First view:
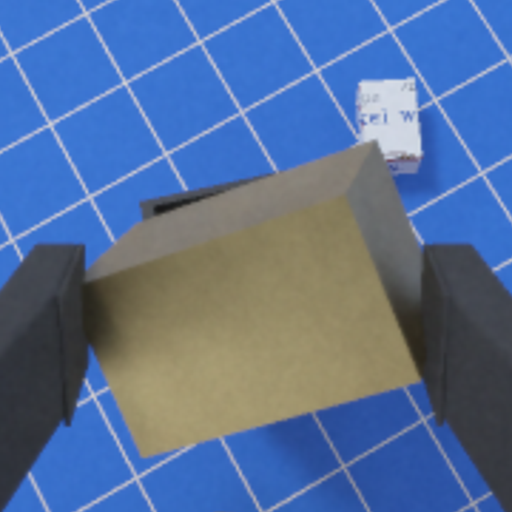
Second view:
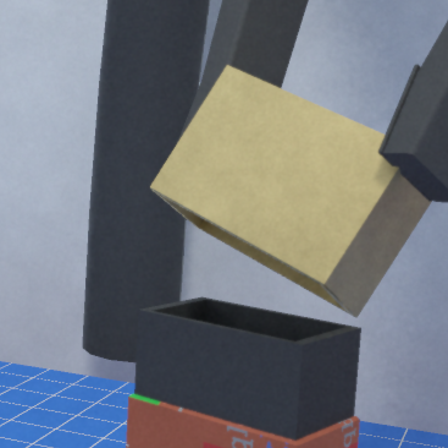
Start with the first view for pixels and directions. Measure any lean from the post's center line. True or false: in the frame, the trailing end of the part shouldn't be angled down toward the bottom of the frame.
True

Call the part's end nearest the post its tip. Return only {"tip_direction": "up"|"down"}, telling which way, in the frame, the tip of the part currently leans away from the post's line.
{"tip_direction": "up"}

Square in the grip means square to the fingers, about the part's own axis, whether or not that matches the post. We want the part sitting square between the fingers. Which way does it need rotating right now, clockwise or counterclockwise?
It needs rotating clockwise, by 23°.

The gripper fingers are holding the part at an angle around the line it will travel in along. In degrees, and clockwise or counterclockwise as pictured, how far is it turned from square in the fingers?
23 degrees, counterclockwise

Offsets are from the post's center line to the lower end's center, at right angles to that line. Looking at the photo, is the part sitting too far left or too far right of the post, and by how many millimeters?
Too far right, 5 mm

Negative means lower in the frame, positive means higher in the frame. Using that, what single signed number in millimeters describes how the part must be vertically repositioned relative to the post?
+6 mm

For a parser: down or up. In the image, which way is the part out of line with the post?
down

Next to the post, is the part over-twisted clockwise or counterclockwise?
counterclockwise

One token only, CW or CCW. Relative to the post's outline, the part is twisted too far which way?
CCW

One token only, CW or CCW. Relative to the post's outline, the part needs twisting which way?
CW

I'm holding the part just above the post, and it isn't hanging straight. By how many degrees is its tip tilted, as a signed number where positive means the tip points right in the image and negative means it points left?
12°

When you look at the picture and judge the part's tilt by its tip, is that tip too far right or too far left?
The tip is too far right.
